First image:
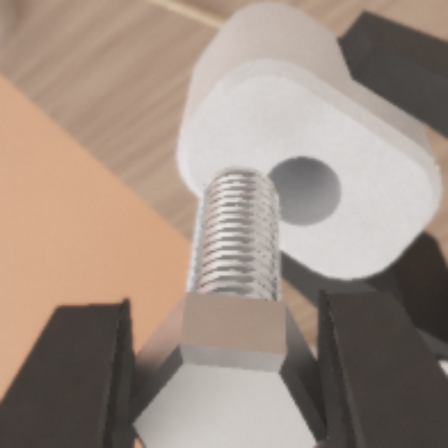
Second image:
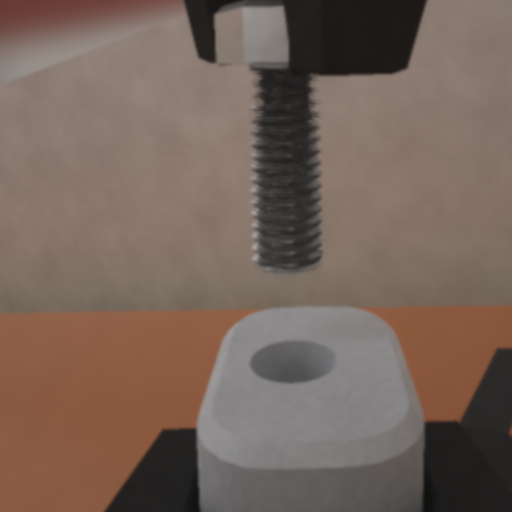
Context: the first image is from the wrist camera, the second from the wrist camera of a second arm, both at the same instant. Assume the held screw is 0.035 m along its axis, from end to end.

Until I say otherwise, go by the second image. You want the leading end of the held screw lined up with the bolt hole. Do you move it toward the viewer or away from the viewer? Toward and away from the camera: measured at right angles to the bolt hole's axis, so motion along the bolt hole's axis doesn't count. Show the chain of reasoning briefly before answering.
The second image: leading end at (288, 263), bolt hole at (293, 360)
The first image: leading end at (239, 199), bolt hole at (302, 191)
Let g be the gap along the axis, d the offset away from the second image's camera, and s the offset to the right in the second image
s ≈ -0.5 mm
In the second image it looks 12.7 mm out along the axis: 0.89 g + 0.46 d = 12.7
In the first image it looks -7.9 mm across the axis (right is positive): -0.8 d + 0.6 s = -7.9
Solving: g = 9.4 mm, d = 9.5 mm
So: Toward
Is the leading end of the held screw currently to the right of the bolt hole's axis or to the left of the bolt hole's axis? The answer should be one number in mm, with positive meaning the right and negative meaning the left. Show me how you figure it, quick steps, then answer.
Leading end at (288, 263), bolt hole at (293, 360)
Gap along the axis ≈ 9.3 mm
Pushed straight in, it lands at (289, 327)
Its miss has a component of 3.9 px to the left
Scale that way ≈ 7.53 px/mm
Offset = 3.9 / 7.53 = 0.5 mm
So: -0.5
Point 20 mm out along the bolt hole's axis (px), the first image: (308, 290)
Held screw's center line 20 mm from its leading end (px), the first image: (232, 310)
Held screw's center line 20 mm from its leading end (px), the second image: (285, 120)
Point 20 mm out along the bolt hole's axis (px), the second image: (291, 203)
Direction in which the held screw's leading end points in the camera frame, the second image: [0.01, 0.99, 0.14]
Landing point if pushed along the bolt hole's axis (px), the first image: (242, 159)
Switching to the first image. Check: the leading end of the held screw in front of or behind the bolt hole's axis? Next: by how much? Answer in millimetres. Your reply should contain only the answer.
4.8 mm in front
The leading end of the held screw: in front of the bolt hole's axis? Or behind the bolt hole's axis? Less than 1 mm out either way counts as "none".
In front
